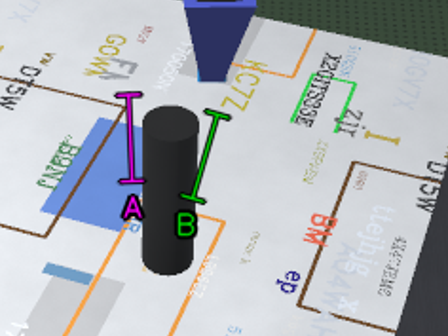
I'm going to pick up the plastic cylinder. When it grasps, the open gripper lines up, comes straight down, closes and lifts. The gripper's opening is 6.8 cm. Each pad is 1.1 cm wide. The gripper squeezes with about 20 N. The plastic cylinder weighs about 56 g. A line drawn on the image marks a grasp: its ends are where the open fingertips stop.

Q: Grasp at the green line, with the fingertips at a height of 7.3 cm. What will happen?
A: It slips out as the fingers close.
